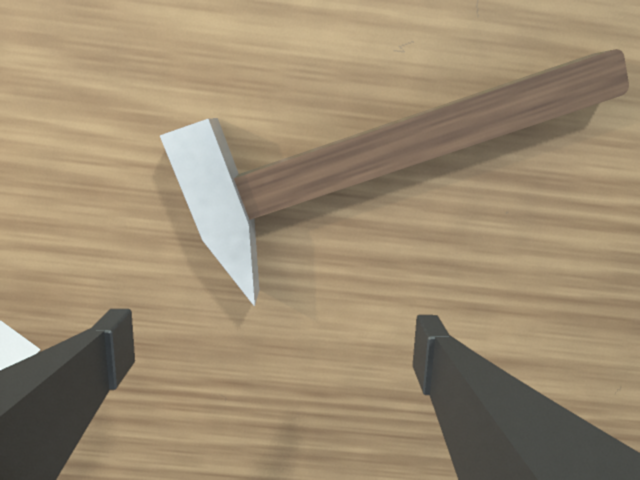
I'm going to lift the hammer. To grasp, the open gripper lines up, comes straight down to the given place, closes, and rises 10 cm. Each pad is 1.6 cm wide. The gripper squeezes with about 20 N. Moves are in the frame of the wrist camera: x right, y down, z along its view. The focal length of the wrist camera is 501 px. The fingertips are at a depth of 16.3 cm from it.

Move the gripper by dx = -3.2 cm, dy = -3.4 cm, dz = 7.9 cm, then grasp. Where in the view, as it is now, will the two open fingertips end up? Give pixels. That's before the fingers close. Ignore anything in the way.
(127, 234) and (317, 239)

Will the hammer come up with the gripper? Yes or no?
Yes

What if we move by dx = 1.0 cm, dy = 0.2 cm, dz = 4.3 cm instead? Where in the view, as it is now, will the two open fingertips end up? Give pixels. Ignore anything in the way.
(196, 320) and (417, 325)

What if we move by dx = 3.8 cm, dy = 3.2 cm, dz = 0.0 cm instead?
(252, 433) and (531, 437)

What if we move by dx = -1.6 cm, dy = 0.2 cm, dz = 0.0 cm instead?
(84, 341) and (365, 347)

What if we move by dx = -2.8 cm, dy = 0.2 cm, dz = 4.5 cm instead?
(107, 319) and (327, 323)
